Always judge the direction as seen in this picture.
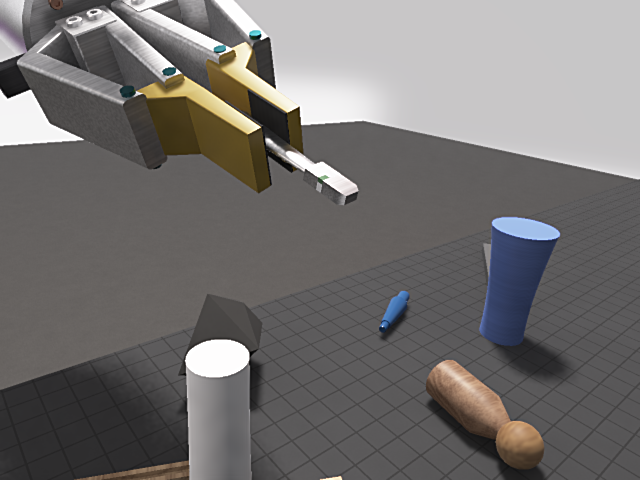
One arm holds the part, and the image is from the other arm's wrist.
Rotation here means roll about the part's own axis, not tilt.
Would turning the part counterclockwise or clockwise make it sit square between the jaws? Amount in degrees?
15° counterclockwise
